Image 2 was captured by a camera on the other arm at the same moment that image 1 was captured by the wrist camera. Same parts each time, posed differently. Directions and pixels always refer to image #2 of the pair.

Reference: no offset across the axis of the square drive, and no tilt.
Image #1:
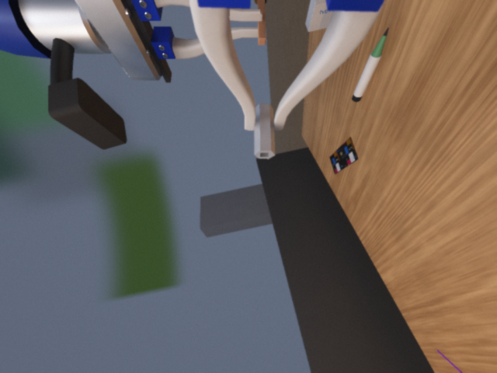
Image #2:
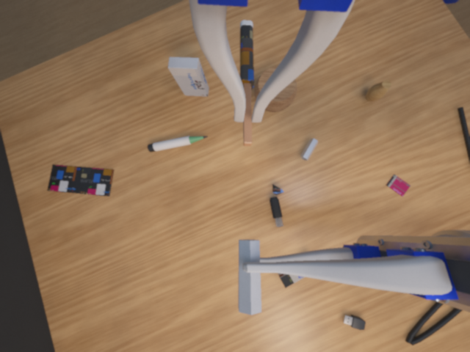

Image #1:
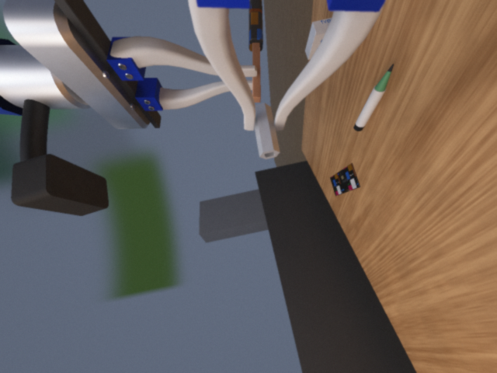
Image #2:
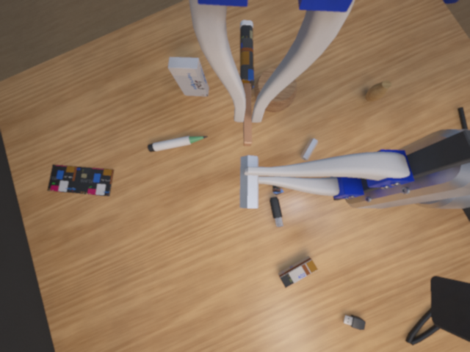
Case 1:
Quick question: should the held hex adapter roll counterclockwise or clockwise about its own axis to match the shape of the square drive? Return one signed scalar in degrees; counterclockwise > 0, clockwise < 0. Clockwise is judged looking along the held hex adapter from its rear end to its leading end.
-15

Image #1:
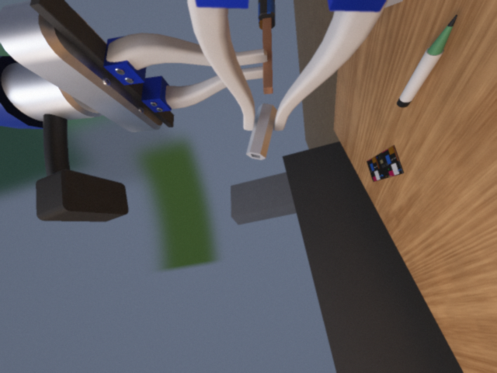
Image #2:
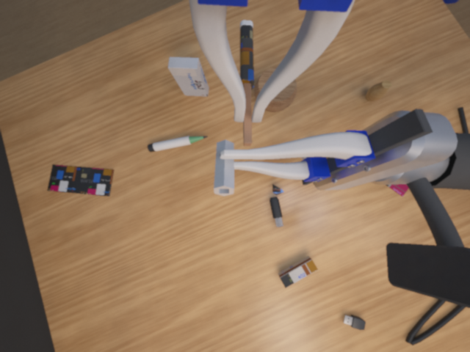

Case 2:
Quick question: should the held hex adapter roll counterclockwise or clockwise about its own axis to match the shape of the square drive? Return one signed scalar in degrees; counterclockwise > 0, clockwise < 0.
+1

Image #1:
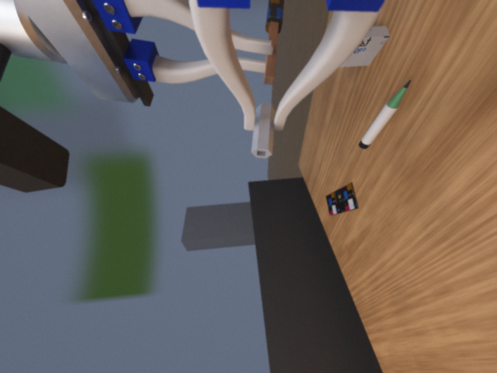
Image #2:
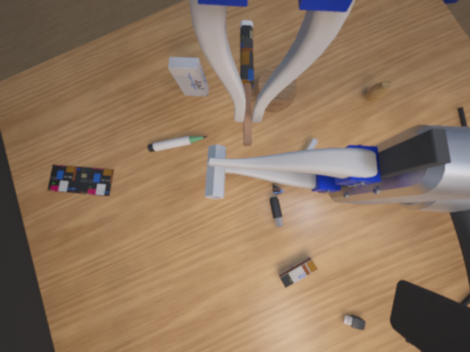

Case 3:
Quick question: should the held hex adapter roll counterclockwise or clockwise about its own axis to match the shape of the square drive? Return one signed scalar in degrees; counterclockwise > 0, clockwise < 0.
-5

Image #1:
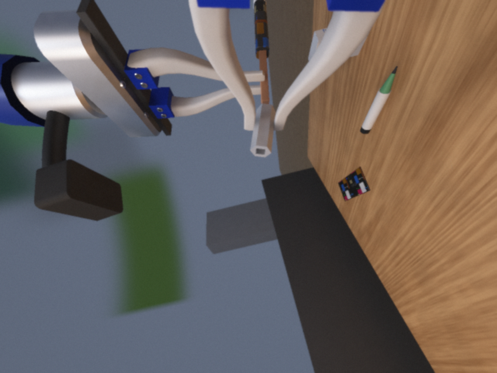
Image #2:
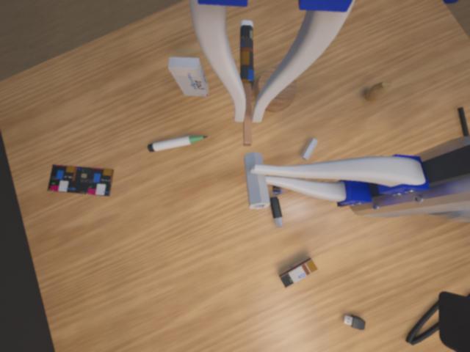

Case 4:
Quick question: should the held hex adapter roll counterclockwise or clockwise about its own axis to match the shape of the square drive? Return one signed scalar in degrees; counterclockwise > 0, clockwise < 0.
+2

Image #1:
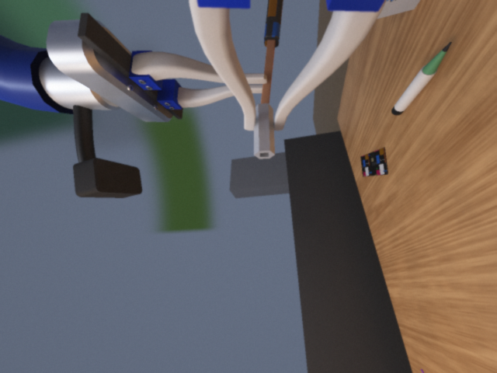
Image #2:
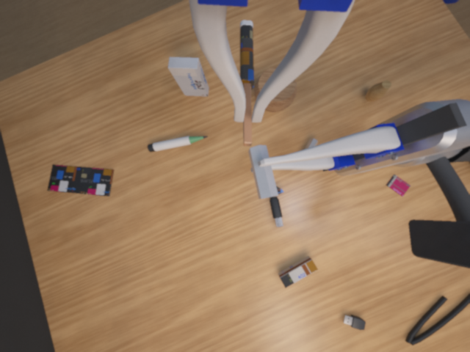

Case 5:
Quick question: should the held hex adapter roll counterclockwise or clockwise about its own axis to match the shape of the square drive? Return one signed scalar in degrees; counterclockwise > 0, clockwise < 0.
+2
